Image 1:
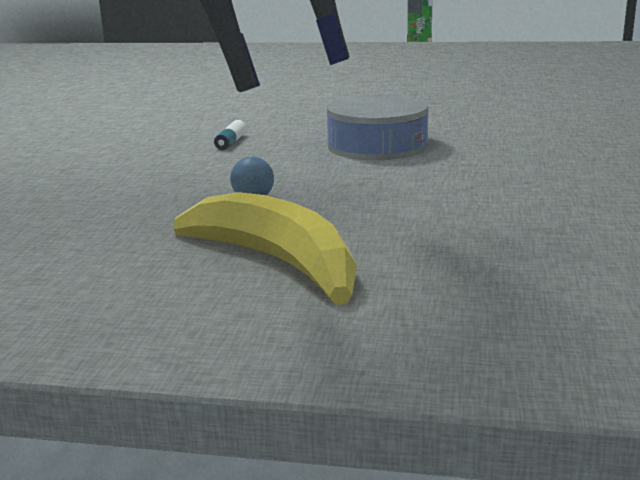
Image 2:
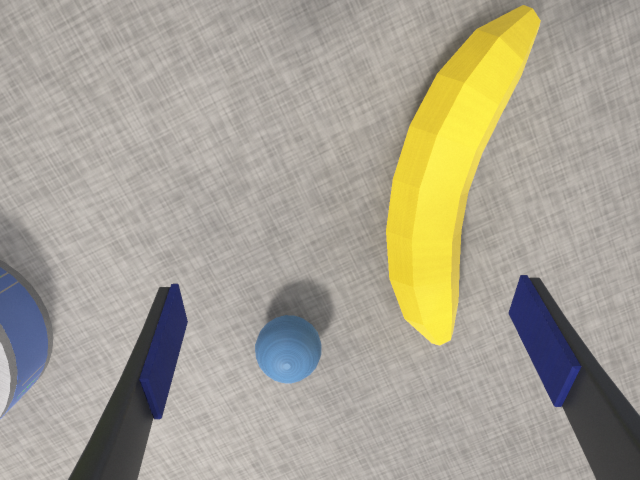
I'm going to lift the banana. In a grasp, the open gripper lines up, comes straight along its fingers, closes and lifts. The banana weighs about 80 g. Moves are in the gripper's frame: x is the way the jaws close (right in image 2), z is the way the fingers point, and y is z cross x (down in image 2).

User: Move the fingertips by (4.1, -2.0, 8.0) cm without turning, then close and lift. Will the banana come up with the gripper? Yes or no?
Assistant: No

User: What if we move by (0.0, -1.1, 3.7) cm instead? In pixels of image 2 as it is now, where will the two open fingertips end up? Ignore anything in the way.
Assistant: (201, 193) and (479, 187)

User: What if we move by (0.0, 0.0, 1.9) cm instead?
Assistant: (196, 257) and (490, 250)

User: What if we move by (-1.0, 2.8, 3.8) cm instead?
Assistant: (191, 286) and (432, 280)
